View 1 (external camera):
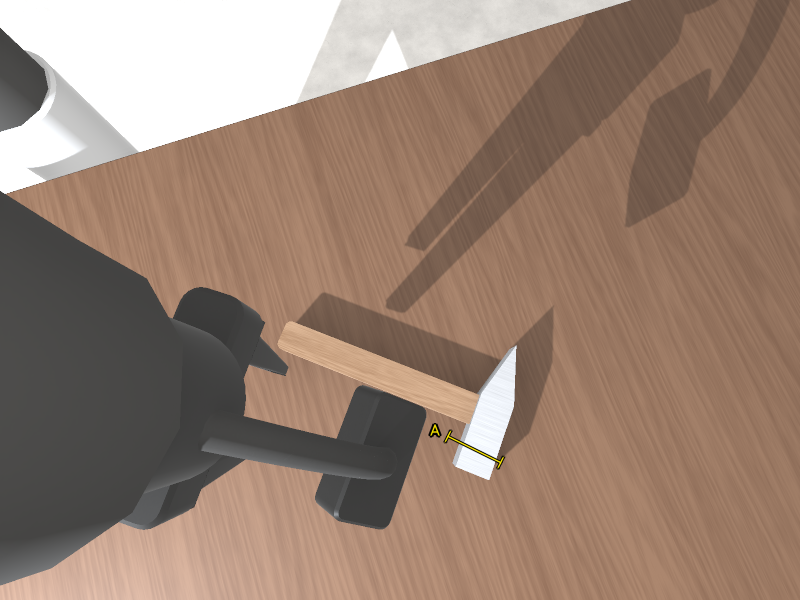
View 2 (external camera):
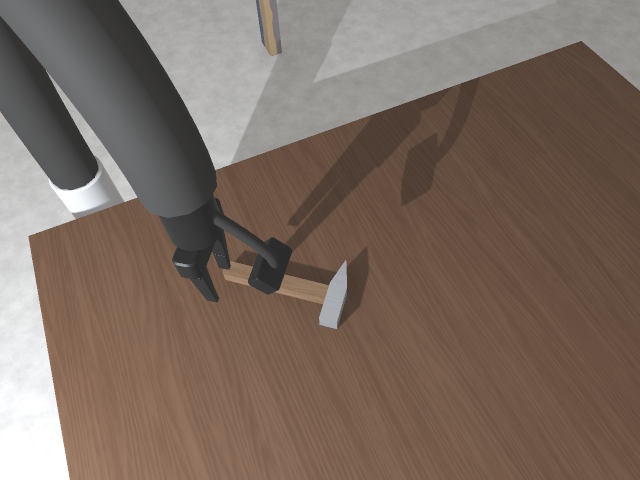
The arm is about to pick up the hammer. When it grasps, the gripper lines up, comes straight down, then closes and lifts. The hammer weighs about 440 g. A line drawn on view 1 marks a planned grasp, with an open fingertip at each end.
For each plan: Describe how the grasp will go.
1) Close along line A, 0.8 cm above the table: It's held firmly, and lifts cleanly.
